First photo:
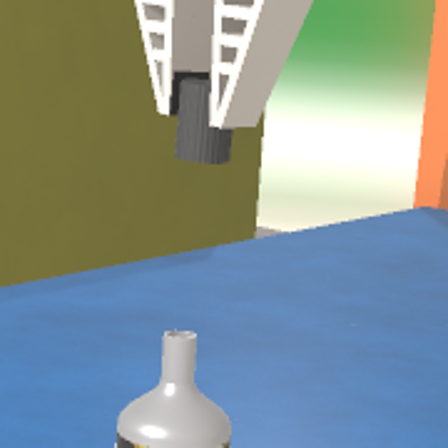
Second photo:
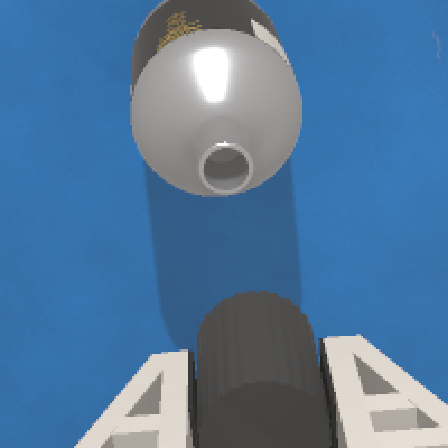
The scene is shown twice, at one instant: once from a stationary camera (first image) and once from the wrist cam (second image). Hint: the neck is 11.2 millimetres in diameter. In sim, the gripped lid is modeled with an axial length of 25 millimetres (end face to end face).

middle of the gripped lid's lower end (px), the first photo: (202, 158)
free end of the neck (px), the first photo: (180, 334)
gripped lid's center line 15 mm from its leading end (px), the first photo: (206, 112)
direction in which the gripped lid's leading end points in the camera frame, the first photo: [-0.10, 0.94, 0.31]
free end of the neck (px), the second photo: (226, 169)
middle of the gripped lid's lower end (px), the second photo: (255, 342)
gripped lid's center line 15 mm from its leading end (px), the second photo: (260, 397)
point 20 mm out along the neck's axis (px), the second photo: (233, 210)
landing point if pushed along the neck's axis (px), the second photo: (229, 191)
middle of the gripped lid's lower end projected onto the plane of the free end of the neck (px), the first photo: (190, 332)
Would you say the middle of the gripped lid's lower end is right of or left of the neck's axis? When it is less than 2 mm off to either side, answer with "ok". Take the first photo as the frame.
right
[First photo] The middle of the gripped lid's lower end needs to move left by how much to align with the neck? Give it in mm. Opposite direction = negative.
3
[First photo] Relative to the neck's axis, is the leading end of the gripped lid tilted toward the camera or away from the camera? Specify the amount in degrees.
1.6 deg away
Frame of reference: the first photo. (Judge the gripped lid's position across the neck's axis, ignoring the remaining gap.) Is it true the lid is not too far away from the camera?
No
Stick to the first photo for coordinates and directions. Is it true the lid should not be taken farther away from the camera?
Yes
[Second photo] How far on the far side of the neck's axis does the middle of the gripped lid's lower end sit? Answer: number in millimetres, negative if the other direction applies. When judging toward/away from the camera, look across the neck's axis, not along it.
5
